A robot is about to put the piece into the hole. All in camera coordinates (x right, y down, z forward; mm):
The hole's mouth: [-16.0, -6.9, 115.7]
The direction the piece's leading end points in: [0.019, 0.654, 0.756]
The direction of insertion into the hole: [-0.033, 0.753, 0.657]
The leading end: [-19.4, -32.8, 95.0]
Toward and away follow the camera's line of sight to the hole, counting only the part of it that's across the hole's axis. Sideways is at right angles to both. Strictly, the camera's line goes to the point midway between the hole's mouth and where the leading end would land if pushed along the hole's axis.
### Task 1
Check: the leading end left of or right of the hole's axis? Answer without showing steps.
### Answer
Left

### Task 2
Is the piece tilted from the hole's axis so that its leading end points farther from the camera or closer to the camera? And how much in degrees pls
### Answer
7° farther

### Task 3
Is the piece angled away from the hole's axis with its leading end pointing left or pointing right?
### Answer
Right

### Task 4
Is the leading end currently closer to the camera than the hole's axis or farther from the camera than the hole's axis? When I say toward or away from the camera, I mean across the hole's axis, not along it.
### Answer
Farther
